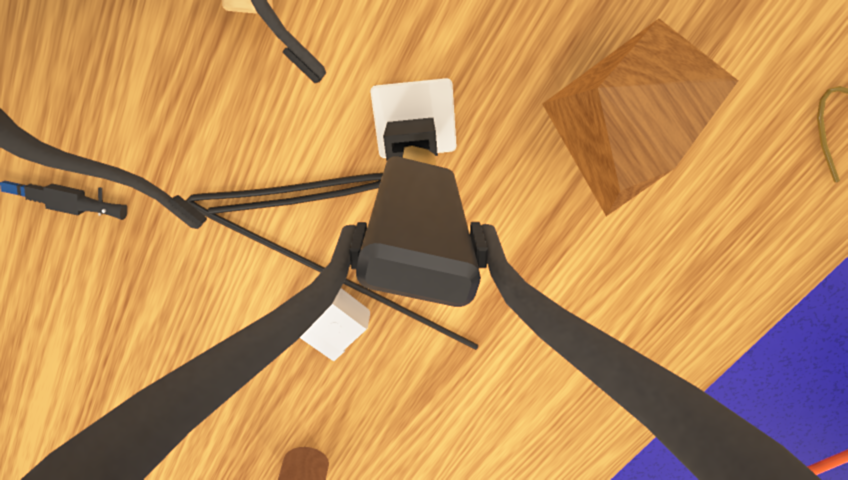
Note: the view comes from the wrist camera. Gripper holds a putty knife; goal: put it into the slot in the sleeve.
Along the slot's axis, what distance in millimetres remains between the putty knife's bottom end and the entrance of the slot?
Hard to tell from nearly end-on: roughly 0 to 19 mm. A side view would settle it.

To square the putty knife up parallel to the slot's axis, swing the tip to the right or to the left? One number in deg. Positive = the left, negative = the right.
0.5

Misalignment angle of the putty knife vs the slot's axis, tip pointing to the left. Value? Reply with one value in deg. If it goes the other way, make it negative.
-0.5

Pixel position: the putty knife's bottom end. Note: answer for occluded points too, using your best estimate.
x=419, y=148

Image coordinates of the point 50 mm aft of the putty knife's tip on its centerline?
x=419, y=180

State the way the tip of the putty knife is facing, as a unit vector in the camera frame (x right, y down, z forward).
[-0.01, -0.39, 0.92]

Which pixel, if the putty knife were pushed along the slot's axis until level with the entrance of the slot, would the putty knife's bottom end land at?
x=419, y=147

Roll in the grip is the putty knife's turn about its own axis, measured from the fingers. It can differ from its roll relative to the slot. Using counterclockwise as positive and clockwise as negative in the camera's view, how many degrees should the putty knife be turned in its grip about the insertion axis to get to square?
+13.7°

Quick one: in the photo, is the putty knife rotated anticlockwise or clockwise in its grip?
It's rotated clockwise in its grip.

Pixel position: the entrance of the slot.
x=410, y=146

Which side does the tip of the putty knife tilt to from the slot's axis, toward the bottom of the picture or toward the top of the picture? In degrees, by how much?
down, 2.4 deg

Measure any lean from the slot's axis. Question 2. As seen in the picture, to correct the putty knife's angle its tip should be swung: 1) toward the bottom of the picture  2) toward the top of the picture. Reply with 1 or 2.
2

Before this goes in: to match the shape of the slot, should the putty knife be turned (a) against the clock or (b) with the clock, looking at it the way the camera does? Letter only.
a

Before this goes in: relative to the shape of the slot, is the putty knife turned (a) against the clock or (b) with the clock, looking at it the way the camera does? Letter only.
b

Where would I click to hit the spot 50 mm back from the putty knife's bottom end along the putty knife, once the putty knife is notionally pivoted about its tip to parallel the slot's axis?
x=420, y=187

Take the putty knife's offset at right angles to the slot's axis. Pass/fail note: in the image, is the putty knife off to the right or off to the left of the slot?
Off to the right

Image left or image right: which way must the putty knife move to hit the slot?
Image left
